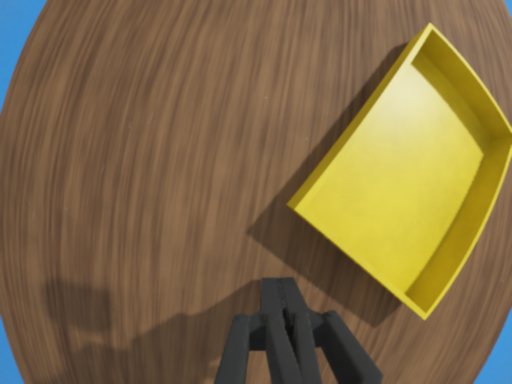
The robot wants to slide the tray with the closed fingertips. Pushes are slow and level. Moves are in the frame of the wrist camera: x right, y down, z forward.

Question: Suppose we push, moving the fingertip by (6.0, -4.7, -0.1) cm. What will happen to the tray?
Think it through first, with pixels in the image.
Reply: The push goes from (277, 288) to (366, 216).
In the image, it goes mostly right.
The center of mass is at (429, 163).
The push's line passes through the center of mass.
Pushing right, through the center of mass, slides it with almost no turn.
Answer: It slides along with almost no turn.
